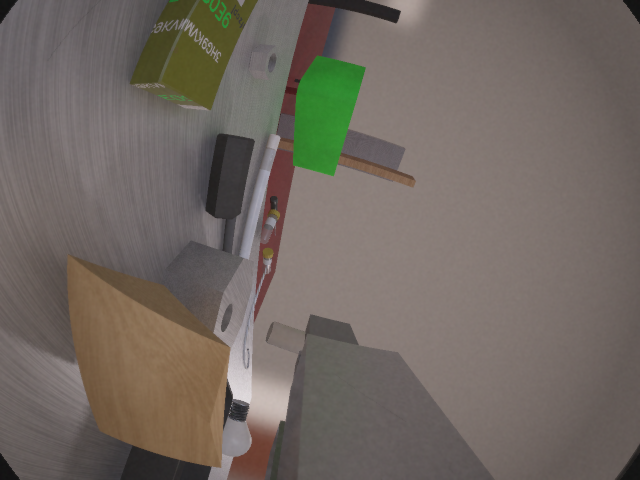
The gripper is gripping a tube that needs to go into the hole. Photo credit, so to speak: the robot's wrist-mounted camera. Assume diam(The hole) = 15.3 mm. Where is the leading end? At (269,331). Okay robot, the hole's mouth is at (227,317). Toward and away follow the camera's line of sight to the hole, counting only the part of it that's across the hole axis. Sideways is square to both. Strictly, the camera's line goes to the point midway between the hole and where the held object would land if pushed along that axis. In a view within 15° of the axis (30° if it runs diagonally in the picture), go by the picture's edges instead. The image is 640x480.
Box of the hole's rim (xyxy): [221, 303, 232, 332]
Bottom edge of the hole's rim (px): (222,332)
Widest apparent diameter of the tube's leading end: 21 px
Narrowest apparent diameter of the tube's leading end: 4 px
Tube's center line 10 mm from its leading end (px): (289,338)
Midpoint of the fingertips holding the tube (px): (321,344)
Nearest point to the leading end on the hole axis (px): (269,332)
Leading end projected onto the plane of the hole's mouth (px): (227,317)

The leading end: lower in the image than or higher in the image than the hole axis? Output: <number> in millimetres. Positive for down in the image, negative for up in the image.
-0.1

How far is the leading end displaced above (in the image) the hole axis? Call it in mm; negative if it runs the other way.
0.1

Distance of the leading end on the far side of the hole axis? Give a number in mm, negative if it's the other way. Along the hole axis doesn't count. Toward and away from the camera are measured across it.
0.1

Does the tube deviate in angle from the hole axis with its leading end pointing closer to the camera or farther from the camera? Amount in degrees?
6° farther
